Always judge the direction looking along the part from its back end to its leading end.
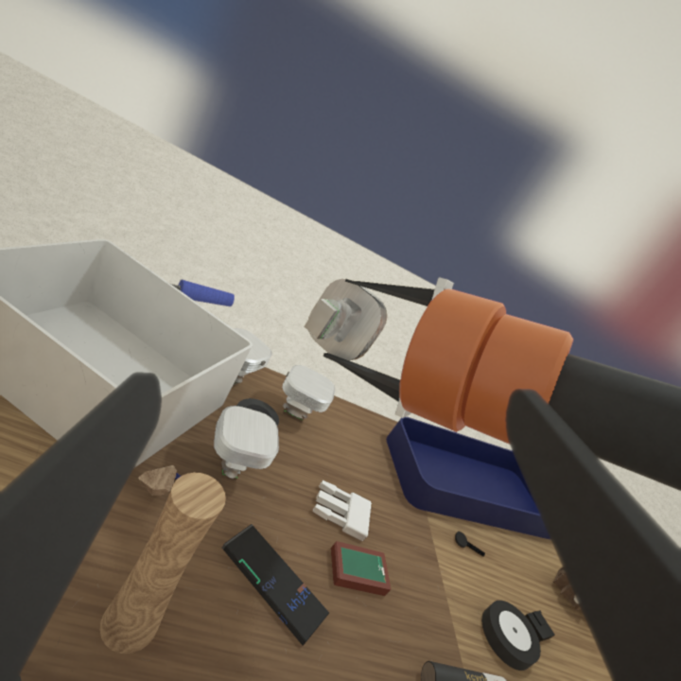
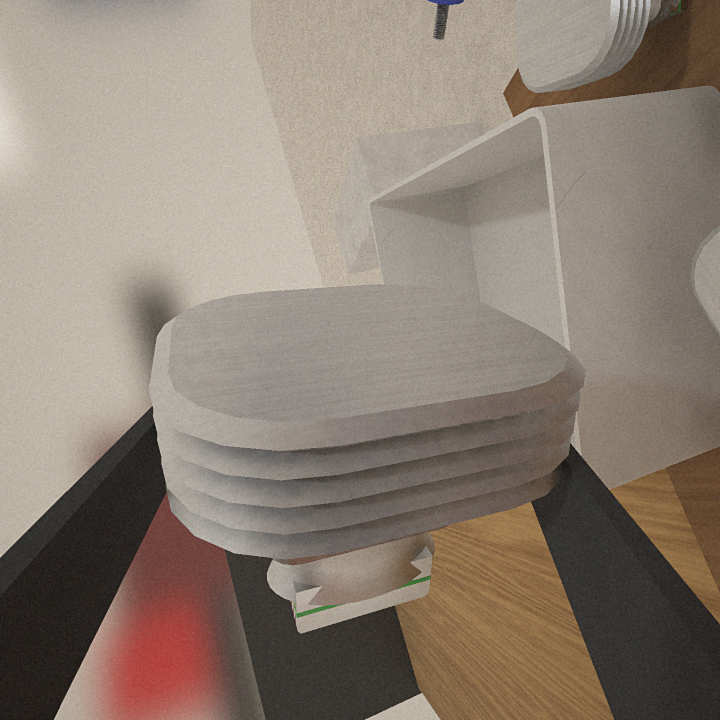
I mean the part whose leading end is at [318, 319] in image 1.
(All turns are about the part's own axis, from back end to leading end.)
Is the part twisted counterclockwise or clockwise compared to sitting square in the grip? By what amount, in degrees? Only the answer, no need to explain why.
20° counterclockwise
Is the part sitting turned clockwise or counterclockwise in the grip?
Counterclockwise
